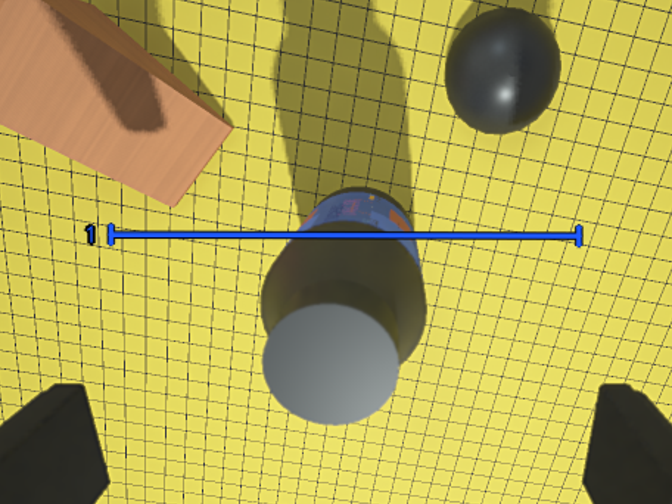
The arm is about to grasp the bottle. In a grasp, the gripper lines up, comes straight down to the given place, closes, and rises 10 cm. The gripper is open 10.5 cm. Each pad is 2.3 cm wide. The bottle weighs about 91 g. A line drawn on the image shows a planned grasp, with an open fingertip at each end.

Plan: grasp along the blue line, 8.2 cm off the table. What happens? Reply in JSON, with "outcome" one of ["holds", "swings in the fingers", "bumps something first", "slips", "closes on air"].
{"outcome": "slips"}
